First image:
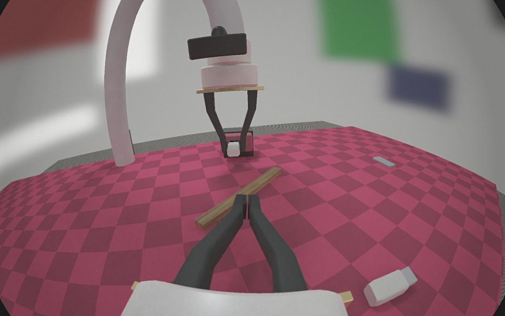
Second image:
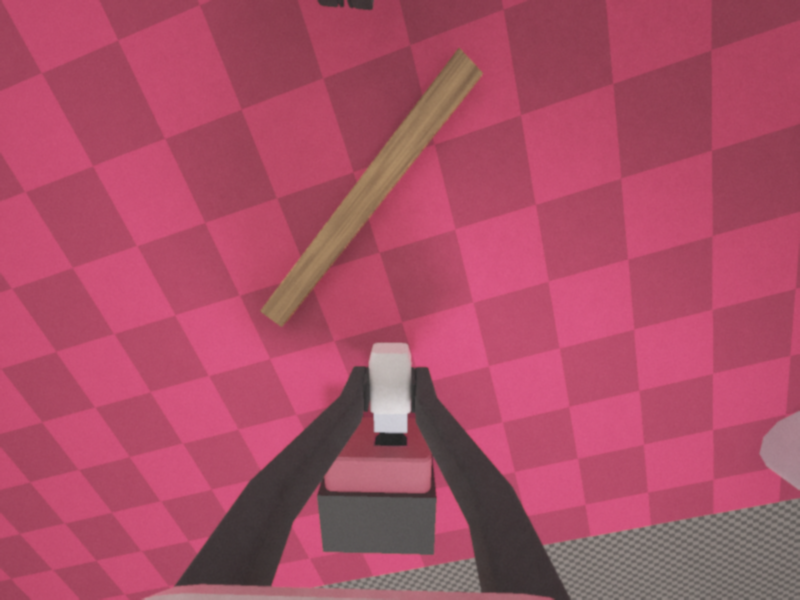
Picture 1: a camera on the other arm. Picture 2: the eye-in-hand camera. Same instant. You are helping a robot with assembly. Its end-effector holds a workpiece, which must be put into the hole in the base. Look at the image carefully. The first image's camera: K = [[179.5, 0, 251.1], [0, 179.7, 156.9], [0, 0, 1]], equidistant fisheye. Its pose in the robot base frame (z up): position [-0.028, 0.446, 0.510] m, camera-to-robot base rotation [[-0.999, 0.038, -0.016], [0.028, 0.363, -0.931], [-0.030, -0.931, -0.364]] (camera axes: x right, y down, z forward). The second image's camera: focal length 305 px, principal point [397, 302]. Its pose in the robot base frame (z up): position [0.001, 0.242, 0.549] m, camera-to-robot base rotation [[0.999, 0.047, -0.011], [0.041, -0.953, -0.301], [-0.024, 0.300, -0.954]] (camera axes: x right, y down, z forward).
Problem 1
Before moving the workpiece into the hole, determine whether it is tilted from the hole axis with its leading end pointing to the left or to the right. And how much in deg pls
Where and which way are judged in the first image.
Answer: 0°
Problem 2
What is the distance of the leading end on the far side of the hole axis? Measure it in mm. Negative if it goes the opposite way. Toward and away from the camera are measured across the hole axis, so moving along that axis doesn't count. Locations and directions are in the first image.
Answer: 0.1
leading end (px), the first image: [234, 144]
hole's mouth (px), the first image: [234, 143]
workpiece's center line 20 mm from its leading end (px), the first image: [233, 147]
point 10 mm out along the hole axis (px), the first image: [233, 144]
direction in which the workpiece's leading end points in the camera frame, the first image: [-0.07, -0.36, 0.93]
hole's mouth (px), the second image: [391, 438]
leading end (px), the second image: [391, 426]
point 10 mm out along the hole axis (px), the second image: [391, 423]
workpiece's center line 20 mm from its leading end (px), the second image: [390, 394]
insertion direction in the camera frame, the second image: [0.00, 0.95, 0.30]
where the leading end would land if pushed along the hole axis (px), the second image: [391, 438]
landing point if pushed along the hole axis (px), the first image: [234, 143]
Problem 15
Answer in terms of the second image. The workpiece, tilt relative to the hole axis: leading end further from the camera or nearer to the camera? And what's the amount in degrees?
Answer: 0°
